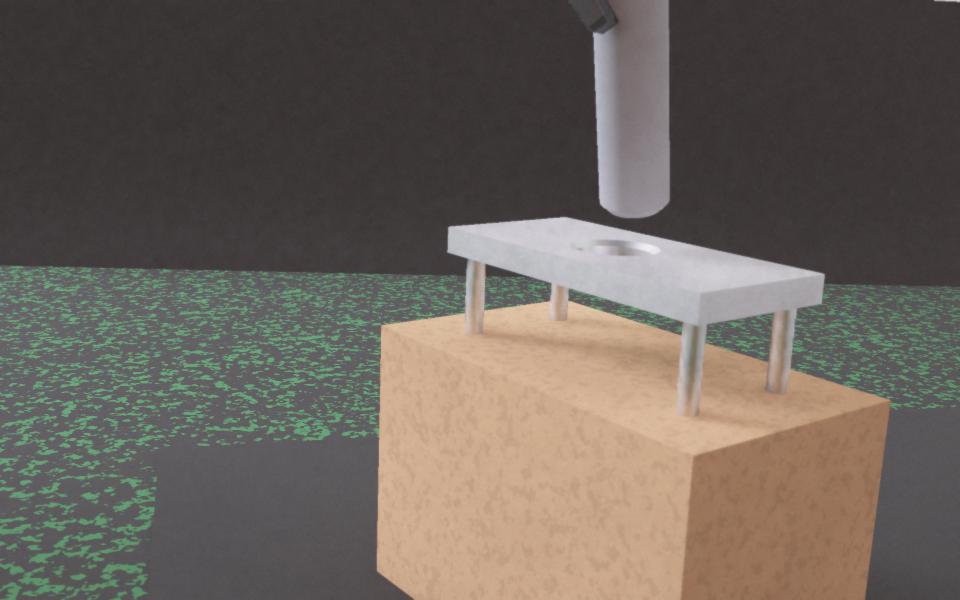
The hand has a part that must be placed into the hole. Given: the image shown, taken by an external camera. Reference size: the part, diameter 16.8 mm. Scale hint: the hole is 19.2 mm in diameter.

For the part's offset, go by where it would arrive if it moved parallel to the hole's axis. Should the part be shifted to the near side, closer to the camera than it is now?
Yes

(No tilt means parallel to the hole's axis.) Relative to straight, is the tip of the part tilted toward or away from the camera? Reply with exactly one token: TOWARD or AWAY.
AWAY

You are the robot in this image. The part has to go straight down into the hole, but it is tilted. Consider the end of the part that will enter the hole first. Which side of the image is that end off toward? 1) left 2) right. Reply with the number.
2

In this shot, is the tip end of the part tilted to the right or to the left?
It's tilted to the right.

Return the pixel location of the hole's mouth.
[615, 247]

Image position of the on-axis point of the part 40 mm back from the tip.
[631, 45]

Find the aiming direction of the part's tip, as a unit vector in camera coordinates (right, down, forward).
[0.09, 0.88, 0.47]

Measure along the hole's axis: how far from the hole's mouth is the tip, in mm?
9.7 mm

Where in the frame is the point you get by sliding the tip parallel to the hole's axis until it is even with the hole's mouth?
[631, 246]

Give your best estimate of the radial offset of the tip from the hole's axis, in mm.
5.2 mm
